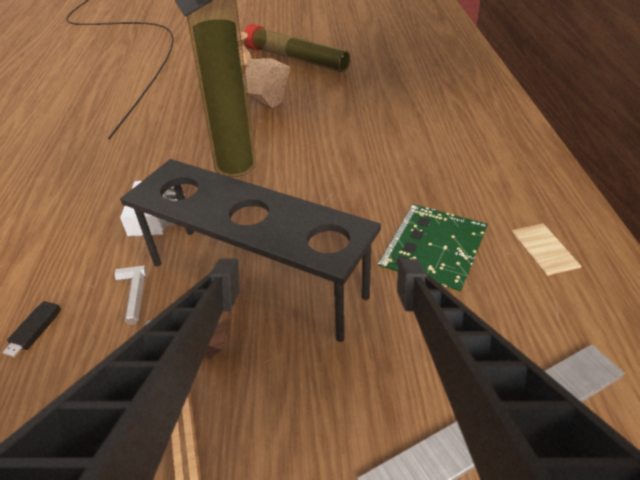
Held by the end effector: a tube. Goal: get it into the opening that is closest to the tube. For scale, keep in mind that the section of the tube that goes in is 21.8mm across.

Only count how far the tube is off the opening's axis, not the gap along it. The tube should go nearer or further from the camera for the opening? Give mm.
Nearer, 1 mm.
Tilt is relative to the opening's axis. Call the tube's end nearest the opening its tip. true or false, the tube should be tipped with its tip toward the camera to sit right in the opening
false
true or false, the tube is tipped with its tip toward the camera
true
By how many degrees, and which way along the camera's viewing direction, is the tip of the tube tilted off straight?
3° toward the camera
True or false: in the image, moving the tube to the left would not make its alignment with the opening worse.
False
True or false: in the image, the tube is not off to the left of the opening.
False
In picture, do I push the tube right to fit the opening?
Yes
